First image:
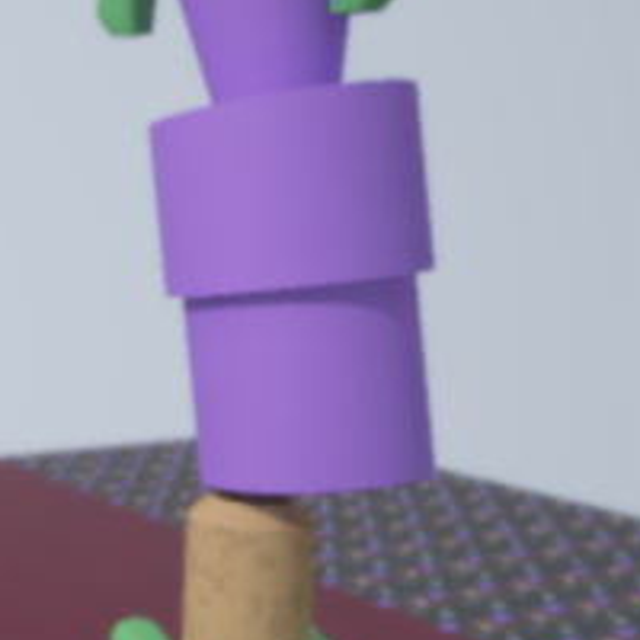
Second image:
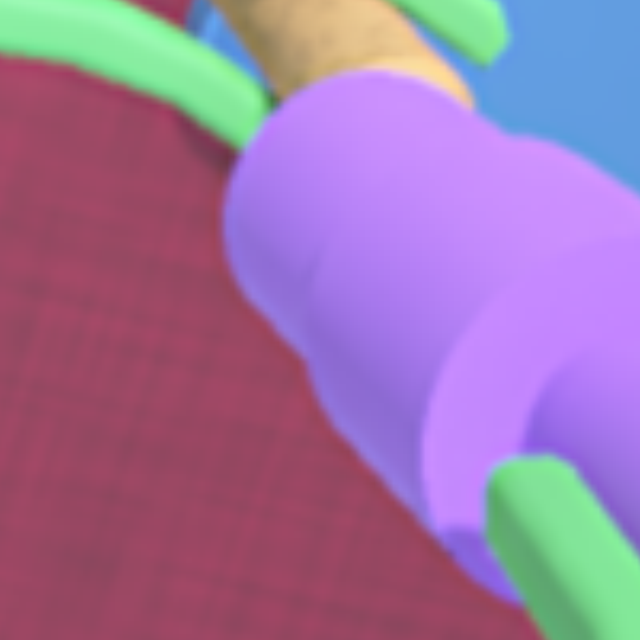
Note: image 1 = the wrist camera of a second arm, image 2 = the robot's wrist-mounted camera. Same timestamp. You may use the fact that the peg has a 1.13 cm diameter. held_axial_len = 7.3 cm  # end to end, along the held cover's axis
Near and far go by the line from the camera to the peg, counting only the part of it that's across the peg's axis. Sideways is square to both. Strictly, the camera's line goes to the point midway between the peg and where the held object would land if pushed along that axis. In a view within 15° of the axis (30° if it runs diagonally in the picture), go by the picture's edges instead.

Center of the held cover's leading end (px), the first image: (313, 476)
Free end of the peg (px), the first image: (251, 497)
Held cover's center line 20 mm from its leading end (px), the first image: (293, 267)
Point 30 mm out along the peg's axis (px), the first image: (263, 182)
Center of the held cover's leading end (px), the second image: (358, 206)
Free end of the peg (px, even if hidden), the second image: (407, 140)
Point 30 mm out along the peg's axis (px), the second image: (564, 333)
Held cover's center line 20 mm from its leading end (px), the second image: (489, 320)
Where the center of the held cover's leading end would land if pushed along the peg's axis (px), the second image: (349, 194)
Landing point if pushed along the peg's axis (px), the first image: (312, 498)
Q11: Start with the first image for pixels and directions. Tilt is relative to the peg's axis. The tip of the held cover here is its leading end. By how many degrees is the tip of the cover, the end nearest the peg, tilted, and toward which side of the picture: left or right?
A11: 7° to the right
